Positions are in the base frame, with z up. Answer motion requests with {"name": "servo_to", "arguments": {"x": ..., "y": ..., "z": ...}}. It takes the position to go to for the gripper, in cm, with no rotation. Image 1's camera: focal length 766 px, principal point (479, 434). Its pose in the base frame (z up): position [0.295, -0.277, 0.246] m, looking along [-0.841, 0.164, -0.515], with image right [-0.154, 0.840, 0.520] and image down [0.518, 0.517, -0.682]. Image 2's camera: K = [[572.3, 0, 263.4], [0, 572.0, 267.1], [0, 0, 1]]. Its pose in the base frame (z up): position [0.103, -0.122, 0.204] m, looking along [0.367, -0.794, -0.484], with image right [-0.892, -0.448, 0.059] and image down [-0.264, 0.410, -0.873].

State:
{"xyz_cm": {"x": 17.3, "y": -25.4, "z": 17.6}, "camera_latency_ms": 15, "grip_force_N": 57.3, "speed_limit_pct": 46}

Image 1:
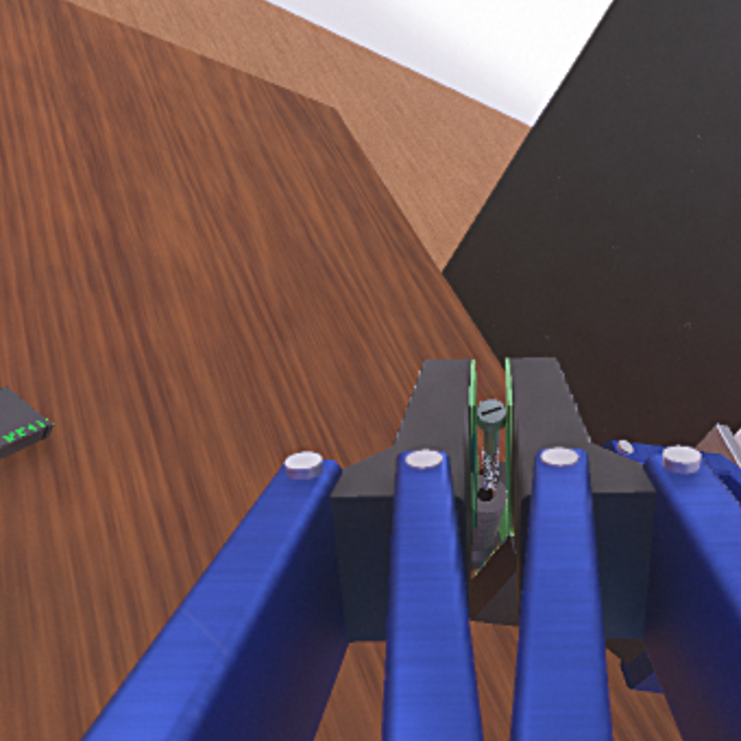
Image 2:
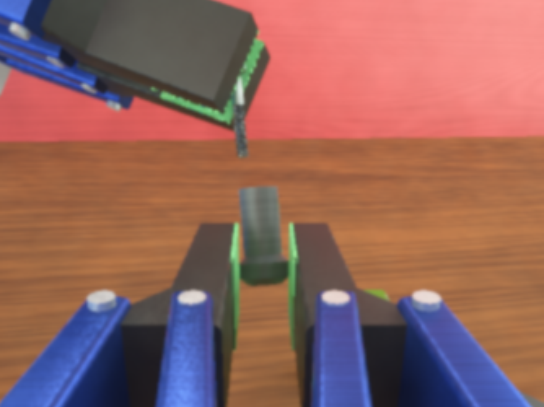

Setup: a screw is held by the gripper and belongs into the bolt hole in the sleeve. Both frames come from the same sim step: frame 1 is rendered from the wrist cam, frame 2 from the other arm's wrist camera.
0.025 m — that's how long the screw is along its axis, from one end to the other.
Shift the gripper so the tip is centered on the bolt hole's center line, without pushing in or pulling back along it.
{"name": "servo_to", "arguments": {"x": 17.0, "y": -25.5, "z": 17.7}}

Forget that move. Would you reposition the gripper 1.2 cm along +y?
{"name": "servo_to", "arguments": {"x": 17.3, "y": -24.2, "z": 17.6}}

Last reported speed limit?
46%
